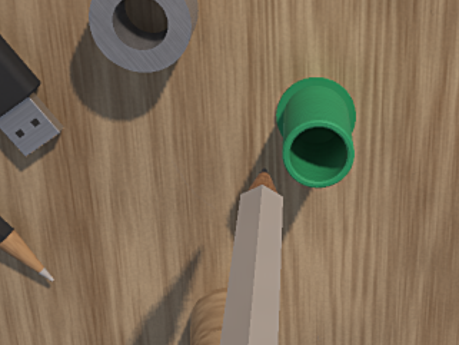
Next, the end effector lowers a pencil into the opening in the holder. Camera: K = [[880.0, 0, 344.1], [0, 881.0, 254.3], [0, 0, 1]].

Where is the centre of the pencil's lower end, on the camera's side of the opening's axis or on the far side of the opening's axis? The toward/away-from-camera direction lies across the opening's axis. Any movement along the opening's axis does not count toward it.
Far side
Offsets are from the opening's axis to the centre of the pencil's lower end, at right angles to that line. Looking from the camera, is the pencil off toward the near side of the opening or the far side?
Far side
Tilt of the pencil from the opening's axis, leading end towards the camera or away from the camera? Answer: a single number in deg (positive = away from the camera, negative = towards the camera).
0
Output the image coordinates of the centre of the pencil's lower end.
[264, 170]
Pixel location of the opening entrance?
[318, 155]
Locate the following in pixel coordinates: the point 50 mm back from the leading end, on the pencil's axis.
[255, 273]
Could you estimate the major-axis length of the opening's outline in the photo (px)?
58 px
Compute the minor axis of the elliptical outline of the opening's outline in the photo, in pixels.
54 px
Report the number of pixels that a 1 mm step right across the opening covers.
4.2
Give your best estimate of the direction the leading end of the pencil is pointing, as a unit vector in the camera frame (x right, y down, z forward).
[-0.05, -0.47, 0.88]
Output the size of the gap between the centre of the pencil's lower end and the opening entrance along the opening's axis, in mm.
5.3 mm
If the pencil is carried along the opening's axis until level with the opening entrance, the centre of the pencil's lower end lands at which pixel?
[265, 161]
